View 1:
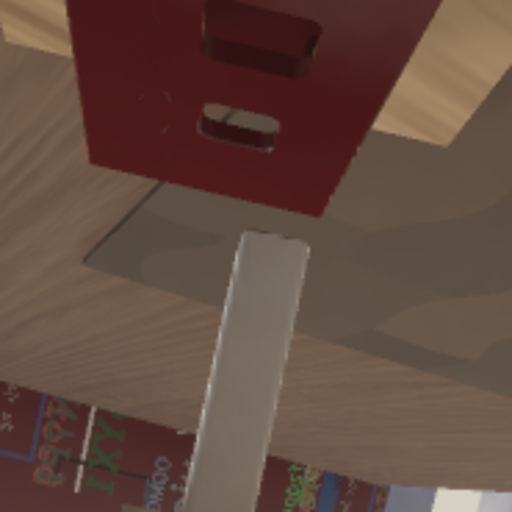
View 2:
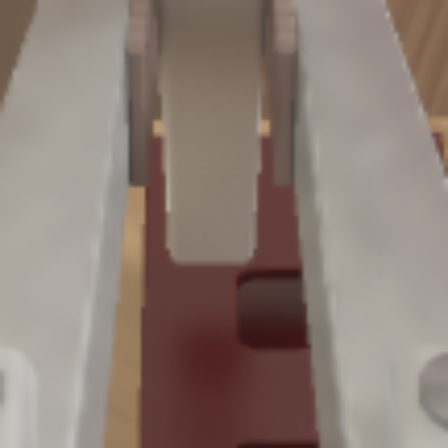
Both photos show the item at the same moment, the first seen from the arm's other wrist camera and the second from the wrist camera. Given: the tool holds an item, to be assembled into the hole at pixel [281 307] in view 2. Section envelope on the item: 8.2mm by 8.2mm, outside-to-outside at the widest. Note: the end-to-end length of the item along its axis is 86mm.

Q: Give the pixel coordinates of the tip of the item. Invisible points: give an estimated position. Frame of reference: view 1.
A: (272, 248)
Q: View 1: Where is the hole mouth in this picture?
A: (238, 128)
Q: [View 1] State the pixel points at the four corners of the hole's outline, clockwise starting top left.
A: (203, 102), (281, 120), (271, 153), (198, 136)
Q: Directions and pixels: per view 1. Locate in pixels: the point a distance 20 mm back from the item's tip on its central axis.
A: (238, 409)
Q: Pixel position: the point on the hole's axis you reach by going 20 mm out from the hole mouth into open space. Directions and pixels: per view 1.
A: (200, 301)
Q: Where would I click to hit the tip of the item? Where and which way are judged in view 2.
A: (211, 226)
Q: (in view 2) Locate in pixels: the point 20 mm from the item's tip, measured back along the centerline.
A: (211, 123)
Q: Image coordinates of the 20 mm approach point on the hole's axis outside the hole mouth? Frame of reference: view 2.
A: (288, 191)
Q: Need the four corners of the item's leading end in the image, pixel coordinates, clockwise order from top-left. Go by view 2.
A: (175, 192), (247, 192), (249, 261), (173, 261)
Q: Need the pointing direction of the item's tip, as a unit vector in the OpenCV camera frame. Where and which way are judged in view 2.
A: [0.00, 0.64, 0.77]
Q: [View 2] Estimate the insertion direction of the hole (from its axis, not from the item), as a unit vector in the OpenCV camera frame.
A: [0.00, 0.74, 0.67]
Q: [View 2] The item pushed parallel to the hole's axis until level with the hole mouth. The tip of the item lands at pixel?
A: (211, 292)
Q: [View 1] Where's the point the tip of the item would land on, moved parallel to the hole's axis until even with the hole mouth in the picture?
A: (295, 149)
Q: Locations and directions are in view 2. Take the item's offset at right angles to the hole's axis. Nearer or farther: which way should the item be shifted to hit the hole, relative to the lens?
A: Nearer
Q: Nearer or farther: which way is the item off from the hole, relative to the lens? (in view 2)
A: Farther
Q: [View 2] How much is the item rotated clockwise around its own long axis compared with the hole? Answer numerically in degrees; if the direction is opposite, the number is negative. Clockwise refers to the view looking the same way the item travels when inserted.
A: 1
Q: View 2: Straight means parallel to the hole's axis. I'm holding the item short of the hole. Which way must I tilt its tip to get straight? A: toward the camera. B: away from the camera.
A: A
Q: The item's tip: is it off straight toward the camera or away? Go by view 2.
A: Away, by 8°.
